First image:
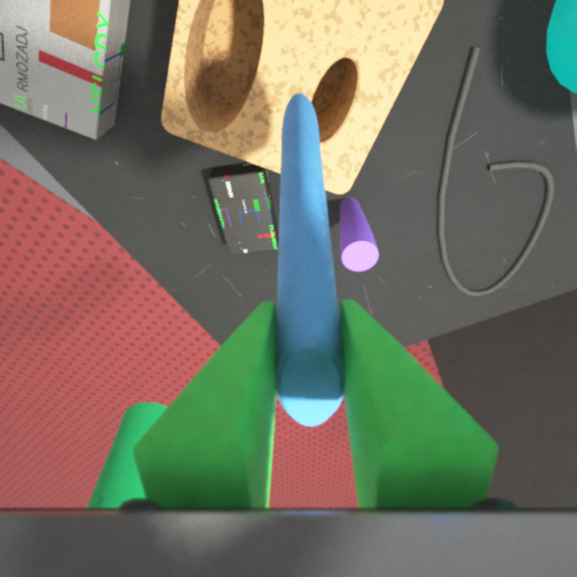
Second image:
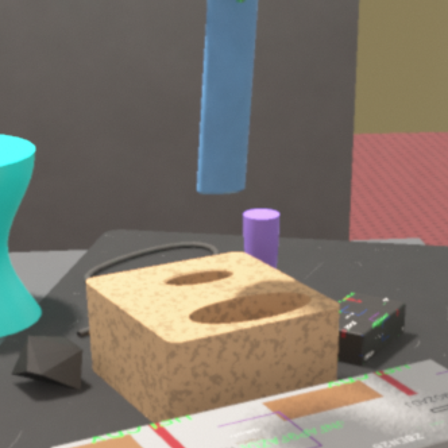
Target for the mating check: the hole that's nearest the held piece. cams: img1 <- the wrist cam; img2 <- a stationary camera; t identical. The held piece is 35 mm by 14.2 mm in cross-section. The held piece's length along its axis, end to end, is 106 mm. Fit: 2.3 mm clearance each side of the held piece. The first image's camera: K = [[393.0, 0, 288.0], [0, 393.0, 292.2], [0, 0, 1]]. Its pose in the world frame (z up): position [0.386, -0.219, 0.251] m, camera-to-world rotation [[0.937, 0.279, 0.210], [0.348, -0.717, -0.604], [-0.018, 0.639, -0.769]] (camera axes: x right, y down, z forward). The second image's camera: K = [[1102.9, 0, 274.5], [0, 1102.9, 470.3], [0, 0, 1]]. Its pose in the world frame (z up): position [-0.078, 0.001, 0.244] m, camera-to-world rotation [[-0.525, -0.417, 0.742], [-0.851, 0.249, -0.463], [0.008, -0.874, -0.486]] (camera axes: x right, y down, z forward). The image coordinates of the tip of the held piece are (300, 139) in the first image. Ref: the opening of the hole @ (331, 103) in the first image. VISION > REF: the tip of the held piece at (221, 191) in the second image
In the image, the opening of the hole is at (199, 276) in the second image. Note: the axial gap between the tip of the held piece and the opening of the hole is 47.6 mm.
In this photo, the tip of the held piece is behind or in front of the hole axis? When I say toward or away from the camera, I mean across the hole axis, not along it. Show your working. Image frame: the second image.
The second image: tip at (221, 191), hole at (199, 276)
The first image: tip at (300, 139), hole at (331, 103)
Let g be the gap along the axis, d the offset away from the second image's camera, and s the offset to the right in the second image
s ≈ 11.9 mm
In the second image it looks 41.9 mm out along the axis: 0.95 g + 0.33 d = 41.9
In the first image it looks 8.3 mm out along the axis: 0.26 g + 0.89 d + 0.37 s = 8.3
Solving: g = 47.4 mm, d = -9.5 mm
Final answer: In front
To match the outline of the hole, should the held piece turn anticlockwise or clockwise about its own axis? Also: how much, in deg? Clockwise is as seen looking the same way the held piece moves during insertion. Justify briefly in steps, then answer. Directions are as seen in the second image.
Across its tip, its midline runs from (211, 189) to (230, 193)
Matched to the hole, that would run from (215, 189) to (226, 193)
So it's rolled about 23° anticlockwise
Final answer: Clockwise, 23°
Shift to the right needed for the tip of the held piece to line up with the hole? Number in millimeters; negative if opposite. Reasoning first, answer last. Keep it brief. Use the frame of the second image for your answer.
Tip at (221, 191), hole at (199, 276)
Gap along the axis ≈ 47.6 mm
Pushed straight in, it lands at (222, 282)
Its miss has a component of 22.6 px to the right
Scale that way ≈ 1.91 px/mm
Offset = 22.6 / 1.91 = 11.8 mm
Final answer: -11.8
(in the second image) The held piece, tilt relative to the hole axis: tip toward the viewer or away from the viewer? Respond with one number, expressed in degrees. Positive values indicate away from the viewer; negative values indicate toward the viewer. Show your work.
If it were straight, the held piece would be seen about 75° from end-on
It's seen about 82° from end-on
Its rear end leans 82 - 75 = 7° away from the viewer, so its tip points toward the viewer
Final answer: -7
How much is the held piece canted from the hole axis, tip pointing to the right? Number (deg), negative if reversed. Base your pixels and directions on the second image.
-5
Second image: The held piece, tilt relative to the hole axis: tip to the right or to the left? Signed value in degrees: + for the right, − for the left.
-5
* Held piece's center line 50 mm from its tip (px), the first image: (303, 220)
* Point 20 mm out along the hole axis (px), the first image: (334, 116)
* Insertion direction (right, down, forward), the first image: [0.02, -0.64, 0.77]
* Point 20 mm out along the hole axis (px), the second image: (198, 239)
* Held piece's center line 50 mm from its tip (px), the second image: (227, 86)
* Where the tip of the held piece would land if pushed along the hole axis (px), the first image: (299, 105)
